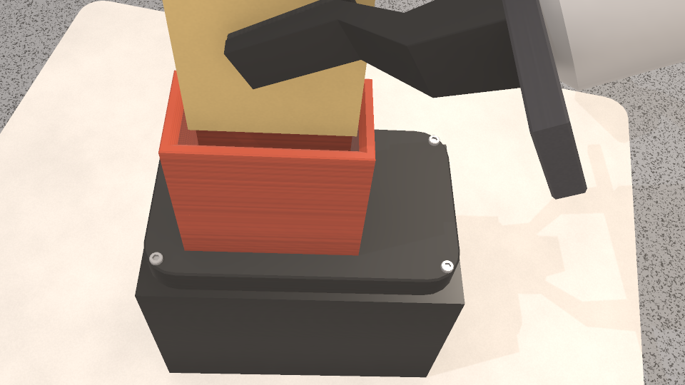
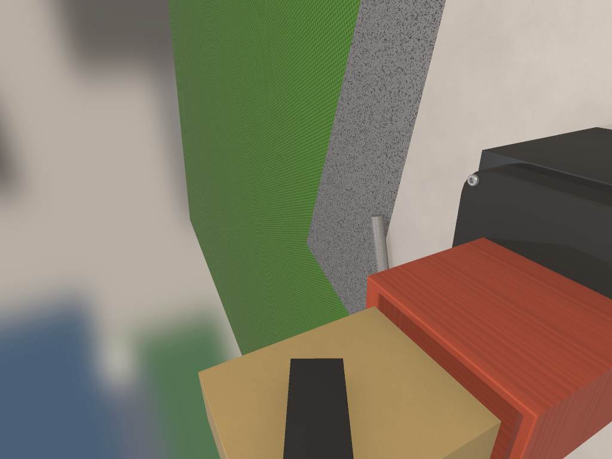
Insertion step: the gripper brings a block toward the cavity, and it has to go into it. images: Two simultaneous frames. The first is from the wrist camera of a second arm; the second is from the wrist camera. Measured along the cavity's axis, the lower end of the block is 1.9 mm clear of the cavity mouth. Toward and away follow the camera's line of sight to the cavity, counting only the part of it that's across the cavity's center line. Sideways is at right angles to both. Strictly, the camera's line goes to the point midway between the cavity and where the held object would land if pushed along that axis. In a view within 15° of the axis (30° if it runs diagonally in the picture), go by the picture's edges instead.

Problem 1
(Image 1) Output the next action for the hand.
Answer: It's lined up and straight, so guide it straight in.
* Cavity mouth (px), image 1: (271, 113)
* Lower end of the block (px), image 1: (274, 108)
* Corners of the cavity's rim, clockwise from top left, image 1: (186, 80), (358, 88), (359, 147), (176, 140)
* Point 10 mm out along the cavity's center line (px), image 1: (270, 89)
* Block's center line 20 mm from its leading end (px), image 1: (273, 58)
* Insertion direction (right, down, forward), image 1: [-0.07, 0.56, 0.83]
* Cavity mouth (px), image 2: (425, 371)
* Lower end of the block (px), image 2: (423, 377)
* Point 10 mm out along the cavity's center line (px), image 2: (397, 385)
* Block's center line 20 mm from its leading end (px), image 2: (365, 406)
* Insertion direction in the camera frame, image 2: [0.89, -0.23, 0.40]
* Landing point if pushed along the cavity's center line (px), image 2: (428, 374)
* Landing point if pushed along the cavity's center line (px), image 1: (274, 113)
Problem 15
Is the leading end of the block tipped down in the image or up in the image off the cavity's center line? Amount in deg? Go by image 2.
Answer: 0°
